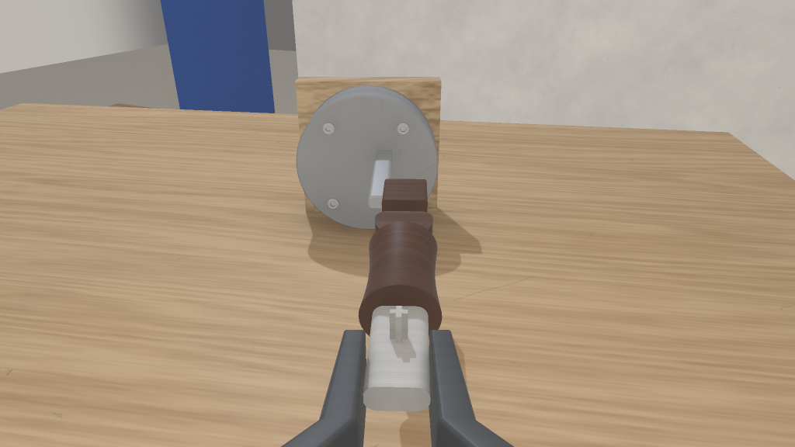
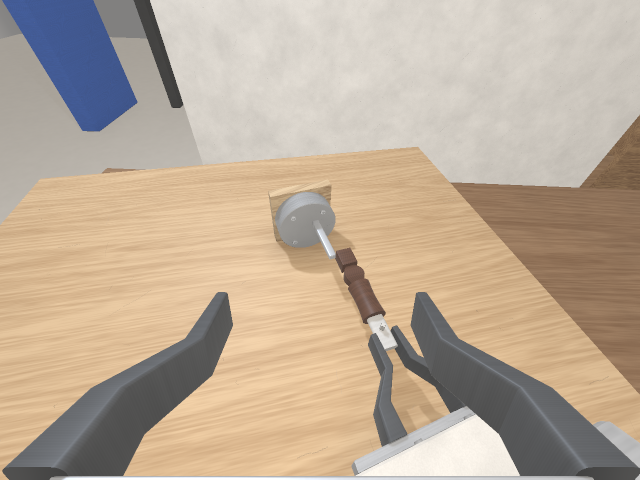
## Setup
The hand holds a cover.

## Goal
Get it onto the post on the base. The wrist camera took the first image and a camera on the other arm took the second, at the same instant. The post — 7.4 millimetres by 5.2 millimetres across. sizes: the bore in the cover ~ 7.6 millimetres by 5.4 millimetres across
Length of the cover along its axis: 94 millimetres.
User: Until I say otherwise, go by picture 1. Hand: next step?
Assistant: Move the cover 9.1 mm to the left and 3.9 mm away from the viewer. Then slide it straight on.
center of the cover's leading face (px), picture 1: (405, 194)
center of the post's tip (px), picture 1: (378, 203)
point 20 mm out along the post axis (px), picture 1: (376, 228)
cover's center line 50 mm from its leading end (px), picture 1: (402, 274)
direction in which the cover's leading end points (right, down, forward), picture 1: [0.03, -0.47, 0.88]
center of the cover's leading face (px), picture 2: (342, 253)
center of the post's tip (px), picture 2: (333, 257)
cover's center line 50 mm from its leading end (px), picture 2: (364, 298)
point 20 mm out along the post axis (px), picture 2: (341, 273)
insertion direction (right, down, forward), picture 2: [-0.34, -0.68, 0.65]
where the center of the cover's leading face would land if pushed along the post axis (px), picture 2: (342, 252)
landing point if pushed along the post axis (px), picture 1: (405, 194)
